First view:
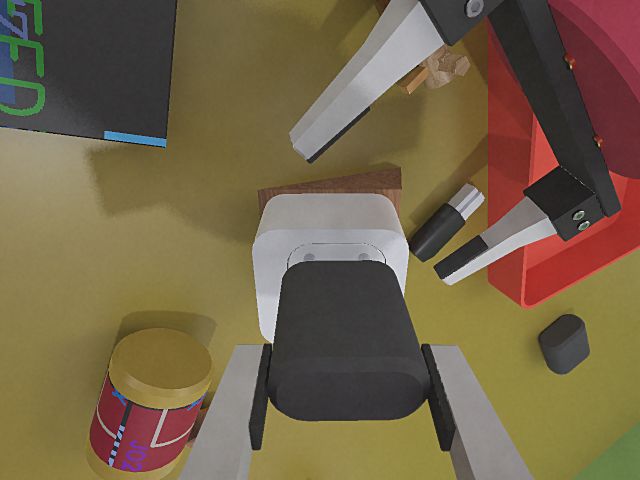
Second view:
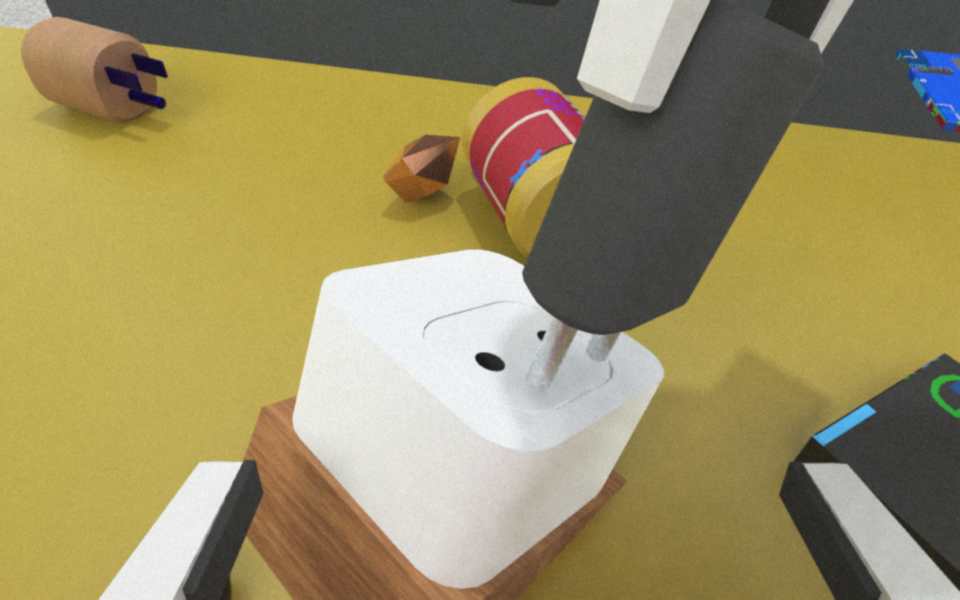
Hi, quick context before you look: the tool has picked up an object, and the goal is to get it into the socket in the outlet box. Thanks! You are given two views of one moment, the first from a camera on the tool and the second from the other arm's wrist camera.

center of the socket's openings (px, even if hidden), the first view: (336,277)
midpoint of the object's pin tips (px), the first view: (336,257)
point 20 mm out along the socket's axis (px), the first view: (337,312)
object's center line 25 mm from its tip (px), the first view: (340,299)
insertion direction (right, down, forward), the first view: [0.01, -0.49, 0.87]
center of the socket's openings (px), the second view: (522,349)
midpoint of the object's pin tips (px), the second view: (567,369)
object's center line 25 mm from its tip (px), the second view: (627,249)
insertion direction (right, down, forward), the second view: [-0.30, 0.84, 0.45]
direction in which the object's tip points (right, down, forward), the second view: [-0.31, 0.82, 0.48]
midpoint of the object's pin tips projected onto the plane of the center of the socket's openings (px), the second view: (562,379)
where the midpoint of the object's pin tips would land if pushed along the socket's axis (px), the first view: (336,254)

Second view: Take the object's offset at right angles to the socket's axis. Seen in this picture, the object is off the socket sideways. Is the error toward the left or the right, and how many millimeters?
Toward the right, 9.1 mm

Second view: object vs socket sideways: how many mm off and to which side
9.1 mm, right

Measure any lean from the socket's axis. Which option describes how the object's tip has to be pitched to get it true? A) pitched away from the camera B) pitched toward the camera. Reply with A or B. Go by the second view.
B

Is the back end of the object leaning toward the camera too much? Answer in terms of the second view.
Yes

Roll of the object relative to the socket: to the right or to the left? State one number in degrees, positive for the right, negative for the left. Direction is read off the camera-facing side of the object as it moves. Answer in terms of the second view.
0.0

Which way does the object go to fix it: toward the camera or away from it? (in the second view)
Away from the camera, 4.1 mm.

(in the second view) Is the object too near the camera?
Yes

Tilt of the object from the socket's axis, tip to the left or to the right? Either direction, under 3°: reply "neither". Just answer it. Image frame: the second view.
neither

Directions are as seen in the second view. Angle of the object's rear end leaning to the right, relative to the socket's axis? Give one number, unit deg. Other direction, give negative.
+1.2

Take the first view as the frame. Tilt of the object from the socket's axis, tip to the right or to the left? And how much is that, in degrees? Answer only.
1.2° left
